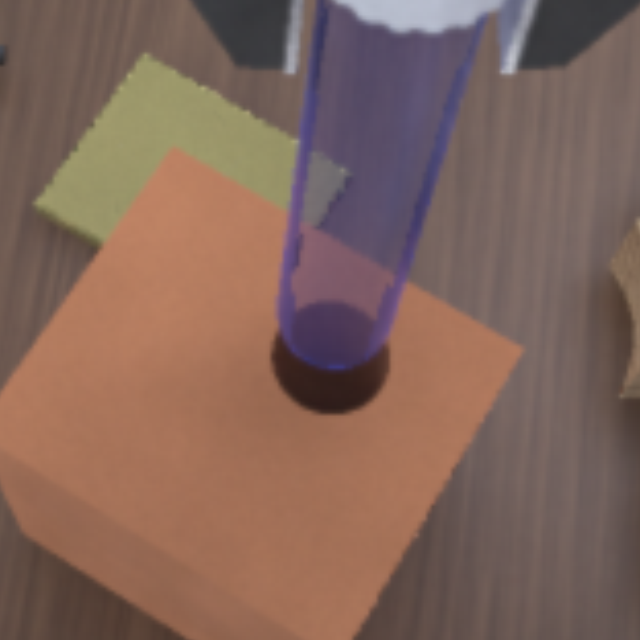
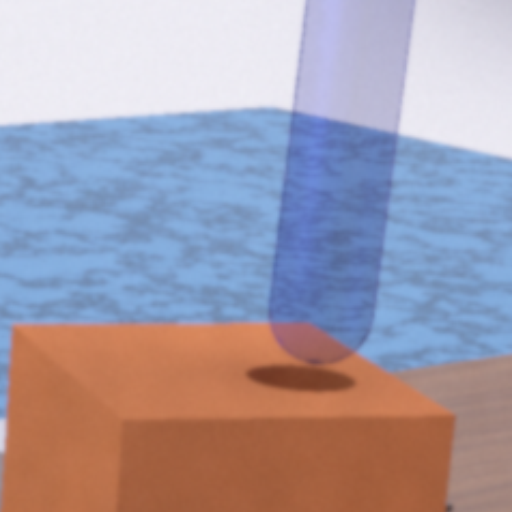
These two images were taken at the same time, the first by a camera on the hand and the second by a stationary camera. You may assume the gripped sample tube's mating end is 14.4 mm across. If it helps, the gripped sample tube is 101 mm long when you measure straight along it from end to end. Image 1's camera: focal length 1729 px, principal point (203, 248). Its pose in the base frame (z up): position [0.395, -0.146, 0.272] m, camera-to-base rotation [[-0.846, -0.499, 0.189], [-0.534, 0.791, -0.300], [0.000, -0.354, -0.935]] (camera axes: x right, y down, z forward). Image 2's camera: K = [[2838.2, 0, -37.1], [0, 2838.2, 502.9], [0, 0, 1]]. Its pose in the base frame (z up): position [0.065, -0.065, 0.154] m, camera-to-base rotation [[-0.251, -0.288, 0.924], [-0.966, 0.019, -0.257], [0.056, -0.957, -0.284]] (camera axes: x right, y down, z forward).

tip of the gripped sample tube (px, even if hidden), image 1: (330, 330)
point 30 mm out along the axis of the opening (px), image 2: (321, 159)

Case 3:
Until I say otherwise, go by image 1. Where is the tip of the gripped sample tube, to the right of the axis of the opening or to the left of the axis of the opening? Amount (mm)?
0.8 mm left
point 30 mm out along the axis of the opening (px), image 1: (349, 276)
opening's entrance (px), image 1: (330, 357)
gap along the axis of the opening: 1.8 mm
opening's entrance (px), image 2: (300, 378)
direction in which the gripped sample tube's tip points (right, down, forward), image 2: [-0.09, 0.96, 0.26]
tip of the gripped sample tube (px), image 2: (314, 362)

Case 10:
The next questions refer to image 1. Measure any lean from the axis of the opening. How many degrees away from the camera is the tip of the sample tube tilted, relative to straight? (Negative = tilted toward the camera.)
-2°
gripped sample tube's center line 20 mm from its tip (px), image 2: (332, 218)
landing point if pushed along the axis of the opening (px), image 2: (313, 375)

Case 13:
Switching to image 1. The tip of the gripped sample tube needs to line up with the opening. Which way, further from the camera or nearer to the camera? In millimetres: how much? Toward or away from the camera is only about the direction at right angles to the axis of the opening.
2.9 mm nearer

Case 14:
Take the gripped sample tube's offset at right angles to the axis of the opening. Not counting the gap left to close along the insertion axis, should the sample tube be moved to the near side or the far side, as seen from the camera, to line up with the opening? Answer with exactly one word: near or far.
near
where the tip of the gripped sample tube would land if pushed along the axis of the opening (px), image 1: (329, 334)
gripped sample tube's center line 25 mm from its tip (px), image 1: (347, 252)

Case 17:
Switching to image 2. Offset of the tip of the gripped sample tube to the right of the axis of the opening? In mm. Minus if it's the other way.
1.7

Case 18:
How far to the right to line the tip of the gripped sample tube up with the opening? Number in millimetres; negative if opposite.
-1.7

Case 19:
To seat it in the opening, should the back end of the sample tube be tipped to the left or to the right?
left

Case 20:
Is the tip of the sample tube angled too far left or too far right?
Too far left
